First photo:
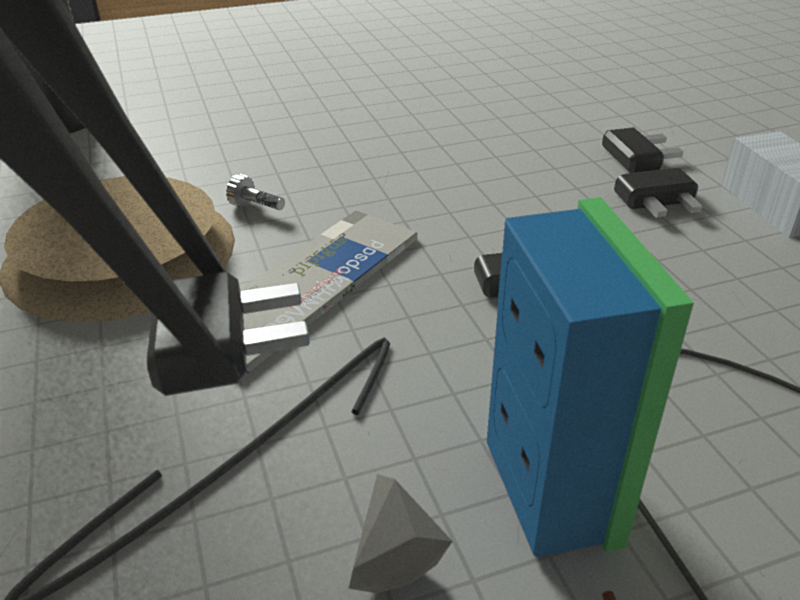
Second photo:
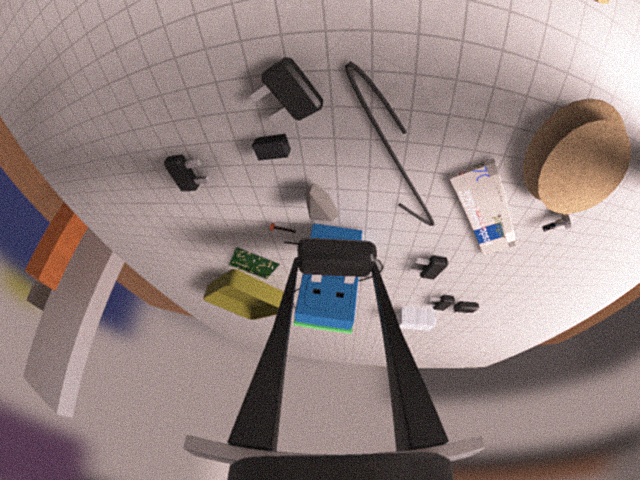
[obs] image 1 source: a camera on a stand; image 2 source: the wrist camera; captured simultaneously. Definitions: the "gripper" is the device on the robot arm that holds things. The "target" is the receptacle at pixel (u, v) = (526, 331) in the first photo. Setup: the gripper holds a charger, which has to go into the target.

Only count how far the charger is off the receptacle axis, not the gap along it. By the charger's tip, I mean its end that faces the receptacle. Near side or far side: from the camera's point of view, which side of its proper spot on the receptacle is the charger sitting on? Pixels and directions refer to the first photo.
Near side
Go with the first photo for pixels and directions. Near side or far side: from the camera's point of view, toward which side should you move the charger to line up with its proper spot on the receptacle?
Far side
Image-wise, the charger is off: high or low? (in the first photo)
High
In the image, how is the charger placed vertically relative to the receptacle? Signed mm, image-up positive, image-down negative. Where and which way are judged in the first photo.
+15.1 mm
